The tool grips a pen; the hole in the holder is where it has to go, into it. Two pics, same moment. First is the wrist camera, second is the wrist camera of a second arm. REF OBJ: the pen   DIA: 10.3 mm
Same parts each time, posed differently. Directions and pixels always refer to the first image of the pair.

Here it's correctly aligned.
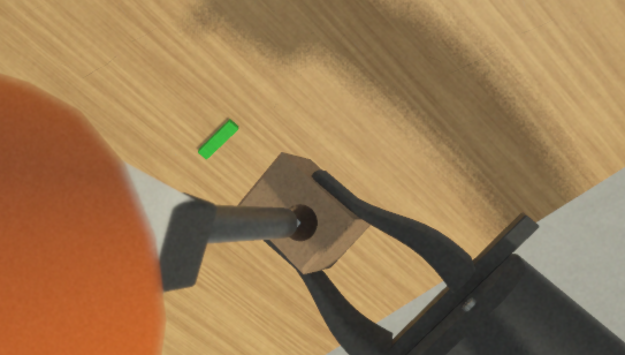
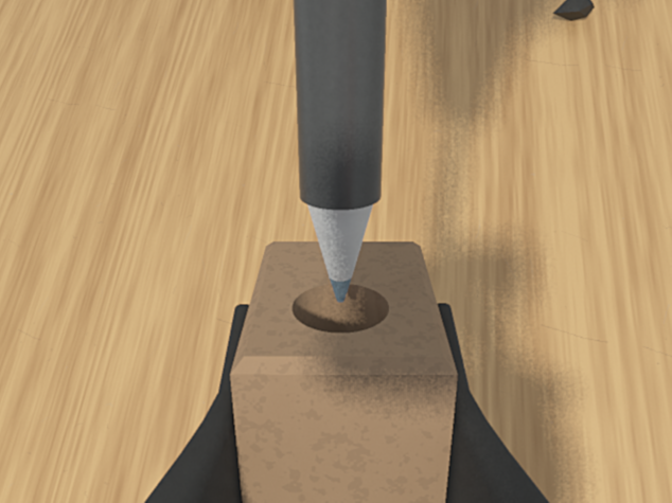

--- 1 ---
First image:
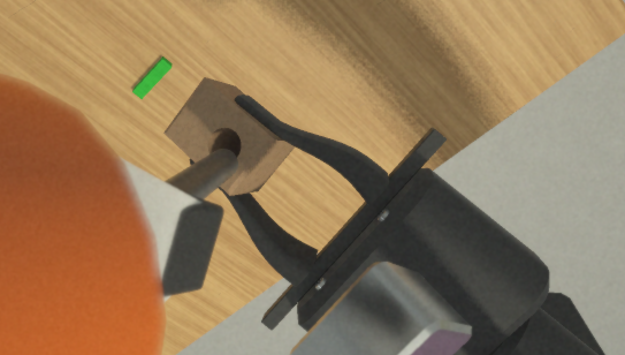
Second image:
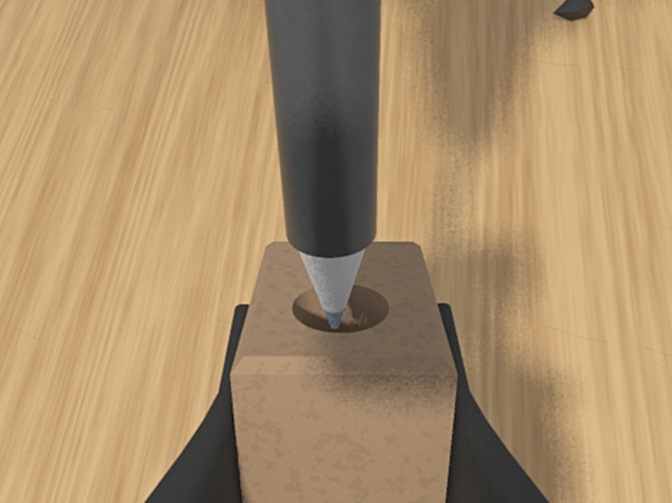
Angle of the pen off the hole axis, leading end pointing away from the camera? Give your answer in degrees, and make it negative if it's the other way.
9.1

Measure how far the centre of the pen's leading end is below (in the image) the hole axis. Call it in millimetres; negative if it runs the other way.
3.9
